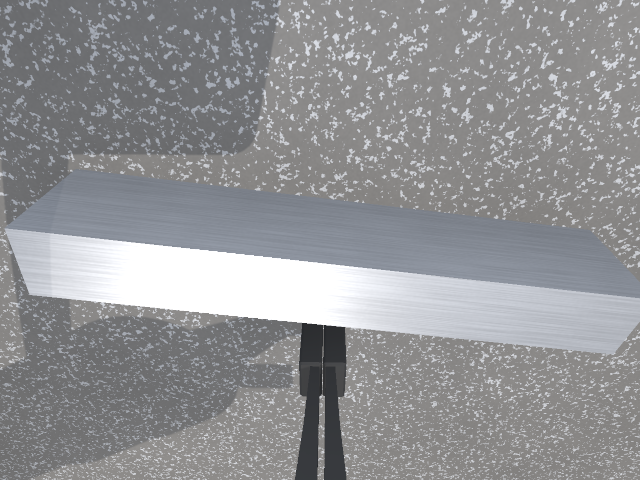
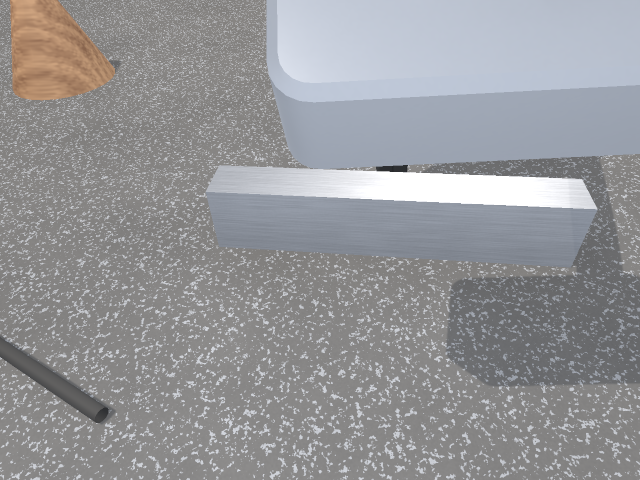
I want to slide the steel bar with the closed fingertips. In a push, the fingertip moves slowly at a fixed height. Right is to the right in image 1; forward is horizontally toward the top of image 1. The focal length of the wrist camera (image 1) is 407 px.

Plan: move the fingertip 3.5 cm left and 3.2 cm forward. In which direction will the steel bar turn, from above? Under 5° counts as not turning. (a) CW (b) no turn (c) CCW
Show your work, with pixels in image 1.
The push goes from (323, 337) to (182, 245).
In image 1, it goes mostly left.
The center of mass is at (337, 259).
The push's line passes below the center of mass.
Pushing left, below the center of mass, turns it clockwise.
Answer: a

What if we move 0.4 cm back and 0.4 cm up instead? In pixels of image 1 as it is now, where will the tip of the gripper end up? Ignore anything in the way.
(322, 358)

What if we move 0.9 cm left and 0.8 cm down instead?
(294, 317)
